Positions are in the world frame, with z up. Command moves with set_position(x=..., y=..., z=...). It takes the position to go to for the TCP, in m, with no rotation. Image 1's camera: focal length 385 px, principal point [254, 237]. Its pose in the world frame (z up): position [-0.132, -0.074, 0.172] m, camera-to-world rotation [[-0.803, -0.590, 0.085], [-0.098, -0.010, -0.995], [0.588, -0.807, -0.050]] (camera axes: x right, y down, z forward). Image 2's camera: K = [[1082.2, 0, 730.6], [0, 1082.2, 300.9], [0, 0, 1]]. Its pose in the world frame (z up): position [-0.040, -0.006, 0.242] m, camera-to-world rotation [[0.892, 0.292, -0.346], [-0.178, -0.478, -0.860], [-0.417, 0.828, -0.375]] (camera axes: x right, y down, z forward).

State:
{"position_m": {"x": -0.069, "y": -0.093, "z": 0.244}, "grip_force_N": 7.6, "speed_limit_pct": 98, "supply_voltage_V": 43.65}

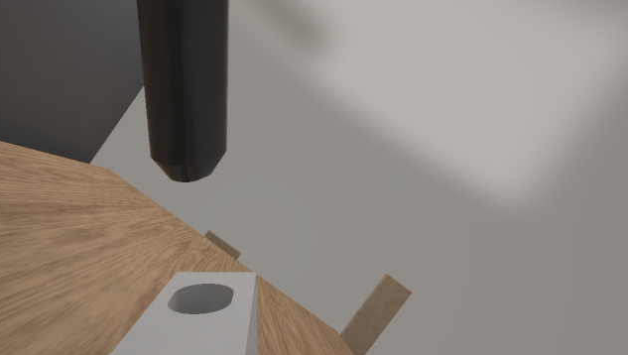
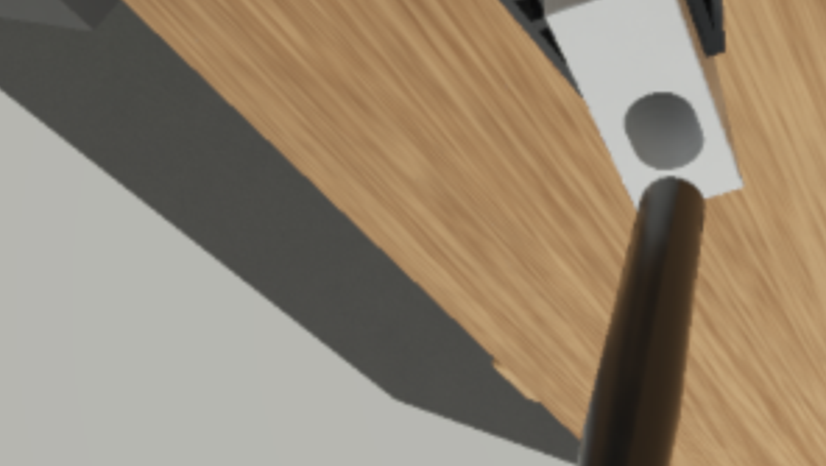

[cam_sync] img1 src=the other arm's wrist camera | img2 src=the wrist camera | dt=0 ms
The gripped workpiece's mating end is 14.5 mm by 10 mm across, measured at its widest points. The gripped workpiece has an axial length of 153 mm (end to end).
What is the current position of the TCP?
{"x": -0.069, "y": -0.093, "z": 0.244}
